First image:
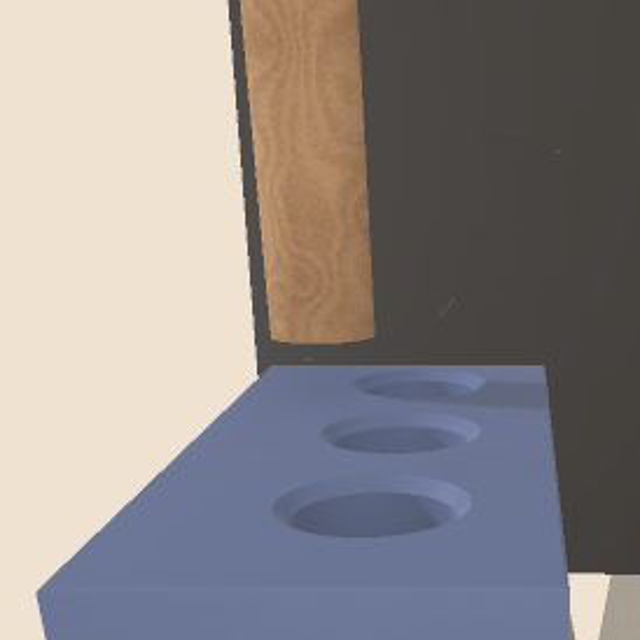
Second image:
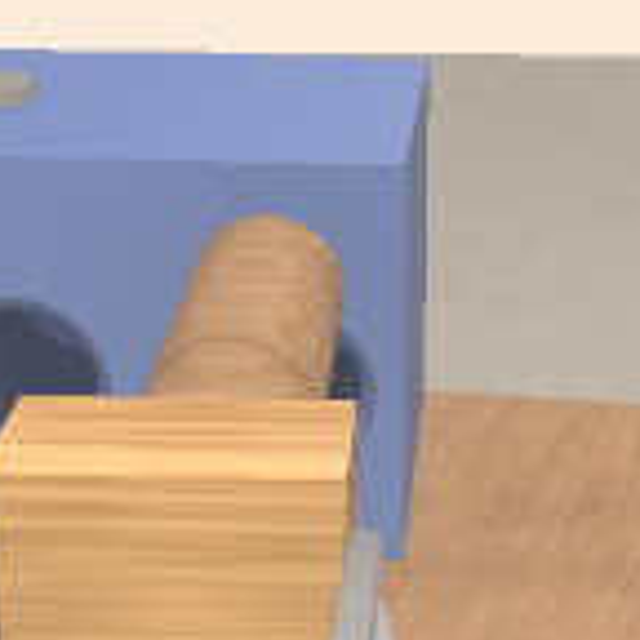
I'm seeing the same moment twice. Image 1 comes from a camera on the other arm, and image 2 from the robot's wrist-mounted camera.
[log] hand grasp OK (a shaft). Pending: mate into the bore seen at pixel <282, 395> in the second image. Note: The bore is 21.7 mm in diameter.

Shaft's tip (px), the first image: (323, 335)
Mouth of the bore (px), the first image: (419, 382)
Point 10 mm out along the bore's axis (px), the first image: (417, 329)
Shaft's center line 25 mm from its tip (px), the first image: (313, 192)
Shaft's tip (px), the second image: (268, 289)
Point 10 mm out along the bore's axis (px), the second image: (274, 421)
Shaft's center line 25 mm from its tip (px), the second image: (250, 354)
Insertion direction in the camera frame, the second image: [0.04, -0.42, 0.91]
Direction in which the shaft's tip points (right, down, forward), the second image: [0.01, -0.42, 0.91]
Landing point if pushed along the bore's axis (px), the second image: (276, 268)
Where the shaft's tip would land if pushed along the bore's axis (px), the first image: (327, 383)

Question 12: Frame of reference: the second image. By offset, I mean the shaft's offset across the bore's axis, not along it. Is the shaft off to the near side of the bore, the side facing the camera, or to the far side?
near

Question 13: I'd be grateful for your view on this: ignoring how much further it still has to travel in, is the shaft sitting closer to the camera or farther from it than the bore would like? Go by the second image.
closer

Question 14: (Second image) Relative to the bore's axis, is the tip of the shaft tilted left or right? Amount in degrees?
2° left

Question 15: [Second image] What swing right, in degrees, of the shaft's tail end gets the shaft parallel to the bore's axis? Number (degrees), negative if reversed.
-2
